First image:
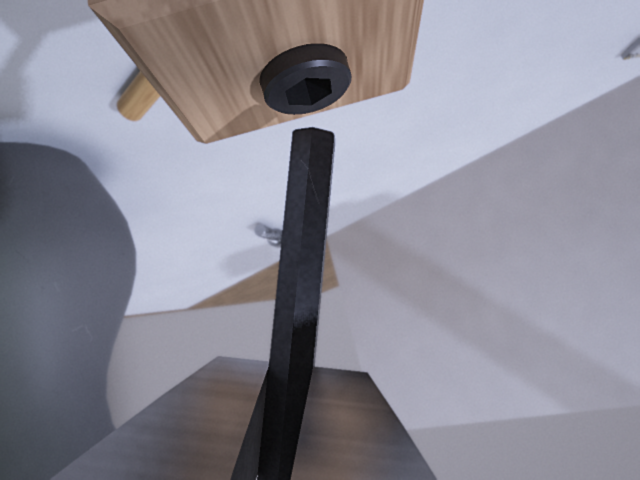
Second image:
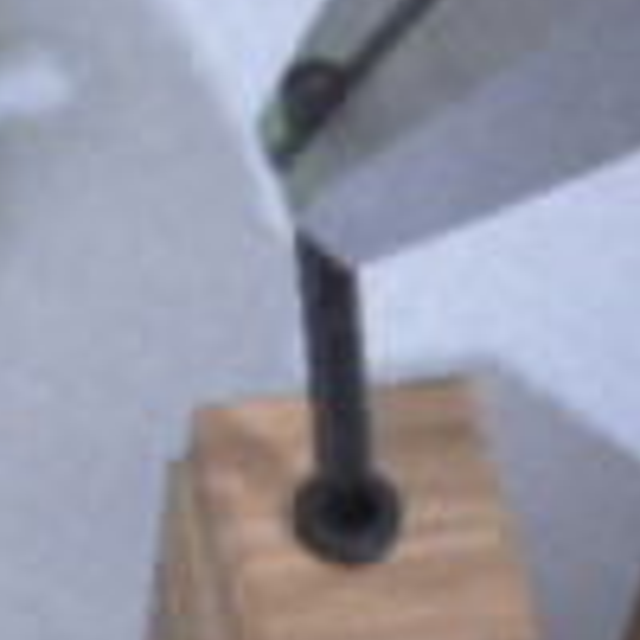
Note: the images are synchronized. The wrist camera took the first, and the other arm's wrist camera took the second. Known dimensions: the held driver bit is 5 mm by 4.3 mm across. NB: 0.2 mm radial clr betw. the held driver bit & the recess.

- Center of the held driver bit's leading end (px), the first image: [314, 133]
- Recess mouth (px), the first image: [309, 92]
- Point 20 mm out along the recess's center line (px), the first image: [360, 276]
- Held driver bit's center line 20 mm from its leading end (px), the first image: [295, 328]
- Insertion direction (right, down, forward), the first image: [-0.25, -0.94, 0.24]
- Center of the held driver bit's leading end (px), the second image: [344, 471]
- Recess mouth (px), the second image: [348, 507]
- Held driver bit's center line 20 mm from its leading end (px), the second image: [327, 262]
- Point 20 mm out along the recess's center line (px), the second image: [381, 355]
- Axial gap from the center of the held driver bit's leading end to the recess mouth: 4.3 mm
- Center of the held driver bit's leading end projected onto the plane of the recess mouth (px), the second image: [338, 502]
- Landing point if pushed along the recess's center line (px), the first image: [304, 97]
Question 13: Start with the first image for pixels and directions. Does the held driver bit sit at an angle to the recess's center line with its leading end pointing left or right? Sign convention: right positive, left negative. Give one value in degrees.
+20
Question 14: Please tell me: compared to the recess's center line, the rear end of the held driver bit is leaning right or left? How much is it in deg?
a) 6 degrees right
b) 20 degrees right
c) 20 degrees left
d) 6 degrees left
c
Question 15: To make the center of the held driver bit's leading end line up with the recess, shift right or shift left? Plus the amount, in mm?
0.6 mm right
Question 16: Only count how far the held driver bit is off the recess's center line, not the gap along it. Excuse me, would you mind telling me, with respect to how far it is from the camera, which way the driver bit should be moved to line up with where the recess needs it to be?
Nearer the camera
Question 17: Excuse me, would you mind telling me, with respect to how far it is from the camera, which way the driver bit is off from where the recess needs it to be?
Too far from the camera
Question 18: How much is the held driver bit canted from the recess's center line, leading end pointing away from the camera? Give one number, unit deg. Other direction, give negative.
-7
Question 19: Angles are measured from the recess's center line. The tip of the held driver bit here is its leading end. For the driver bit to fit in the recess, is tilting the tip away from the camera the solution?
Yes
